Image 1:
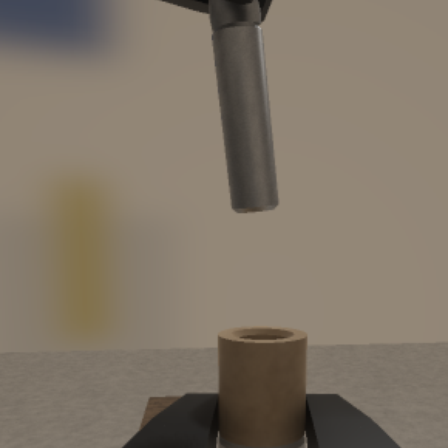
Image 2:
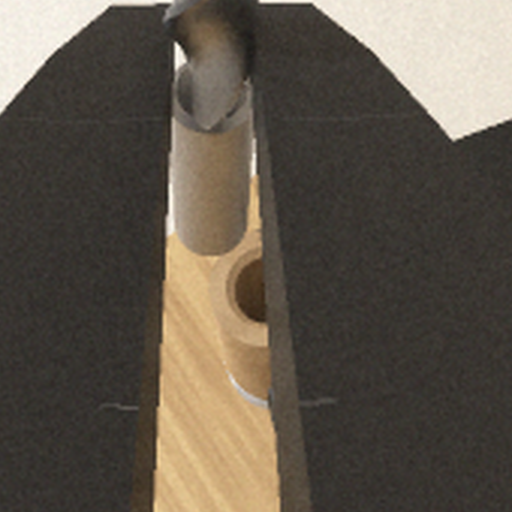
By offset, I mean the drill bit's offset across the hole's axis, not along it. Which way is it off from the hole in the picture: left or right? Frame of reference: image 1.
Left
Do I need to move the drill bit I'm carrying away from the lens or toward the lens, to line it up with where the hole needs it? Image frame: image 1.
I need to move it toward the lens.
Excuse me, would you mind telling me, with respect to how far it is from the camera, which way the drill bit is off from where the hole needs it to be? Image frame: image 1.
Too far from the camera
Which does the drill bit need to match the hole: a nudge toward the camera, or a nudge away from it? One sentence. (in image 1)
It needs a nudge toward the camera.
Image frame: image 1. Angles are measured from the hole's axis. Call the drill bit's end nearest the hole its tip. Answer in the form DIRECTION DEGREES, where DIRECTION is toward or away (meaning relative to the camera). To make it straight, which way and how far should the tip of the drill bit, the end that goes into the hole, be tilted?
toward 5.6
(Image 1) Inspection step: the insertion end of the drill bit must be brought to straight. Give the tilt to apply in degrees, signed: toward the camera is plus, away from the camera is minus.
5.6°
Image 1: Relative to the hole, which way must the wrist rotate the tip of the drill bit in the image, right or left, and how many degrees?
Left, 6.5 degrees
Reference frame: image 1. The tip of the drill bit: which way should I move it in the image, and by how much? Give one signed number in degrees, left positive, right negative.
6.5°
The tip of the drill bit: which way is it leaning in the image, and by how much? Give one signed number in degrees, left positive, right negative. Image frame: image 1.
-6.5°
